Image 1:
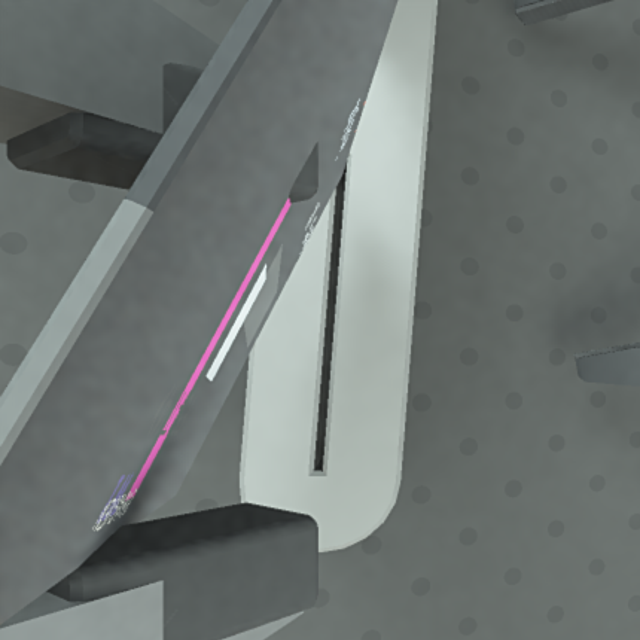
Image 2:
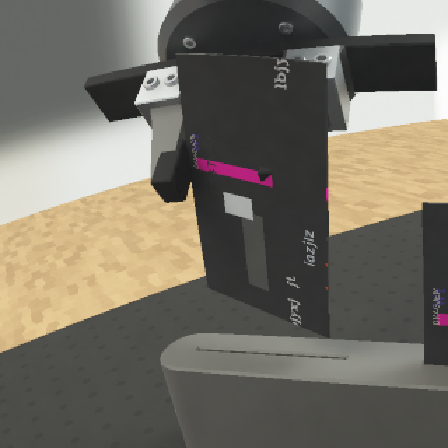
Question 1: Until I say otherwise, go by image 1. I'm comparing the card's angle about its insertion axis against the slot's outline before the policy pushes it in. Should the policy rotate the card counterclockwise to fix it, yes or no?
Yes.
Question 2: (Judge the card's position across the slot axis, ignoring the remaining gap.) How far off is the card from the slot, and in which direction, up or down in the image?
2.0 mm down
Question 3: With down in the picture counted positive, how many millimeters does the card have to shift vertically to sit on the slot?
-2.0 mm
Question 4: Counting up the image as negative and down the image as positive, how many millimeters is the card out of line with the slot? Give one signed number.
+2.0 mm
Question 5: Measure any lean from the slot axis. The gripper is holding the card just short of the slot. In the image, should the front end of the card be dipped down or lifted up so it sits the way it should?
up
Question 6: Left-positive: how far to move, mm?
-8.5 mm
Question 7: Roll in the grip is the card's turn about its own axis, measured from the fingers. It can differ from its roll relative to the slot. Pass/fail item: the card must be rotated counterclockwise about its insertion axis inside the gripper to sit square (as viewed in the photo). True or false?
True
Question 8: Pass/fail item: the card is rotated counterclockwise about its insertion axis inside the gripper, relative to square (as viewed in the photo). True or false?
False
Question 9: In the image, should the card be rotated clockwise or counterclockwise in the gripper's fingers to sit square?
counterclockwise
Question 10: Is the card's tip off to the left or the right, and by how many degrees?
The left, 9°
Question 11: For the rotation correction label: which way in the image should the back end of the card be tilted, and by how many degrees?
Left, 9°
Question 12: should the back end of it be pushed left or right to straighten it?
left
